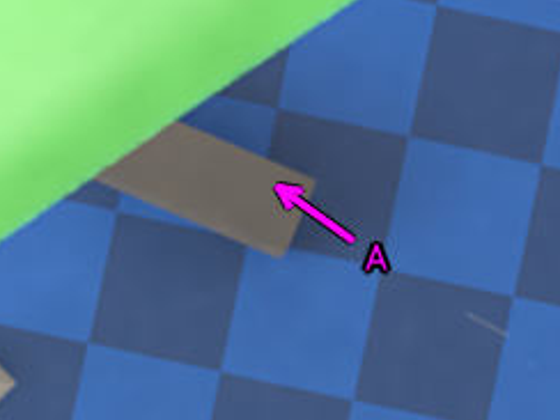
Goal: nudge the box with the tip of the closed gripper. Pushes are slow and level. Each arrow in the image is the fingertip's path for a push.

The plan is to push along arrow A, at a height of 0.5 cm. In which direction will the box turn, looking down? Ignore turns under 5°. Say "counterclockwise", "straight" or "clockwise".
counterclockwise
